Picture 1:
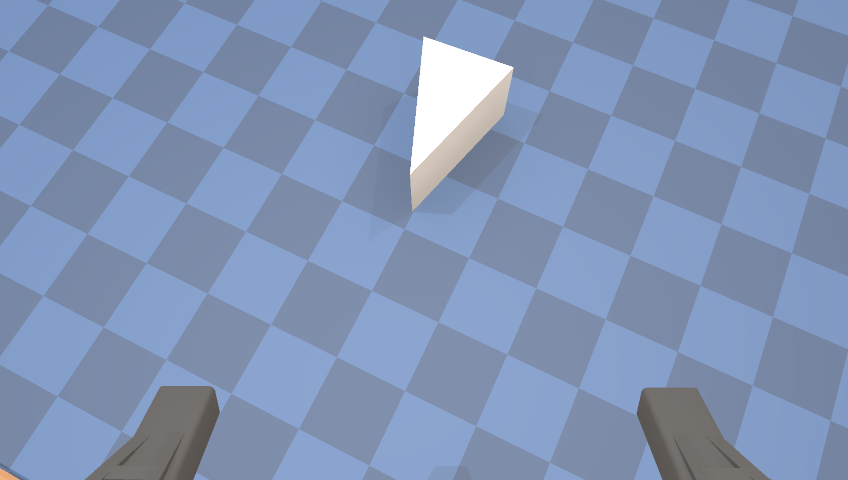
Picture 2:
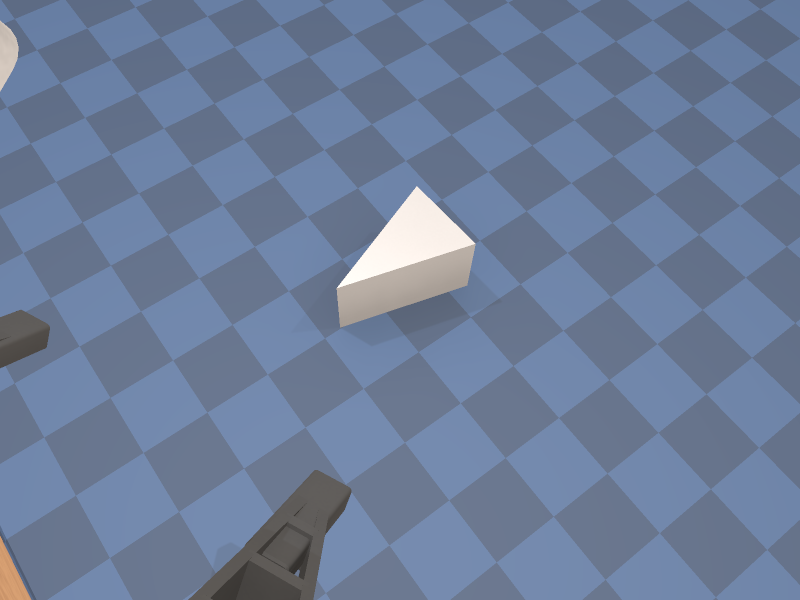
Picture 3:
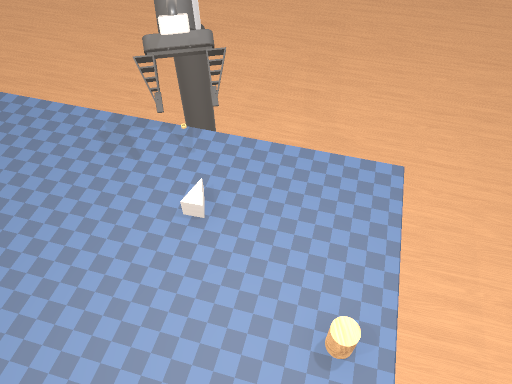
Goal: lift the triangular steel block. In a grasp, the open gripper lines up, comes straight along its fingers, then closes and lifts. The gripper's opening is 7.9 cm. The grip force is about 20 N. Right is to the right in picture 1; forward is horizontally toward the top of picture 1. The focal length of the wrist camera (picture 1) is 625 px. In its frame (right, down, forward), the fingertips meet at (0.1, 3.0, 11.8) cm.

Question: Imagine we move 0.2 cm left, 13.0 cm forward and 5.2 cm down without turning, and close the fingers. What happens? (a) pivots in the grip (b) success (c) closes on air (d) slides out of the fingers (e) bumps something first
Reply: c

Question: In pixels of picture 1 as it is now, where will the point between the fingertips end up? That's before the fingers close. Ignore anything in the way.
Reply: (421, 21)

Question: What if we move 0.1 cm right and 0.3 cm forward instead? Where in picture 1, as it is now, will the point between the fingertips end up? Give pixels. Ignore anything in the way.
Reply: (434, 384)

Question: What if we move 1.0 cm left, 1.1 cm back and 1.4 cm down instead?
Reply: (376, 461)
